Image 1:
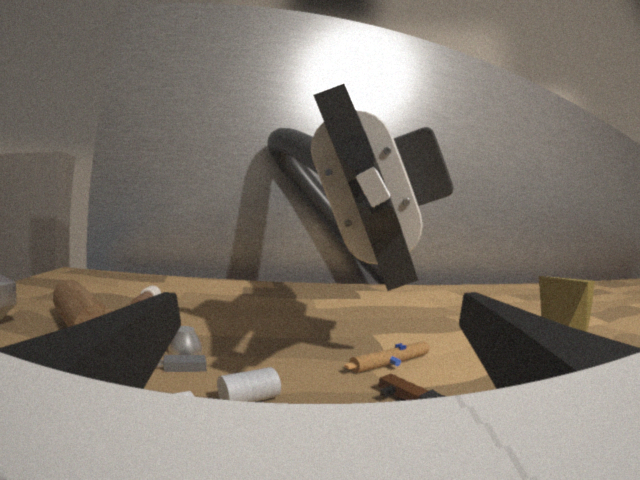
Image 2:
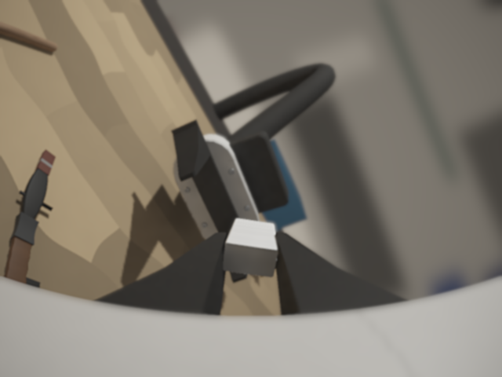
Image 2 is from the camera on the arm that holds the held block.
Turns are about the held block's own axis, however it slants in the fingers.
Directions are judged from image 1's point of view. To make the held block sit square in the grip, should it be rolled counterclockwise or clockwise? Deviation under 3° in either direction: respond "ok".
clockwise
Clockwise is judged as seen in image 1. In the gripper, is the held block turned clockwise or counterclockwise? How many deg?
counterclockwise, 7.9°
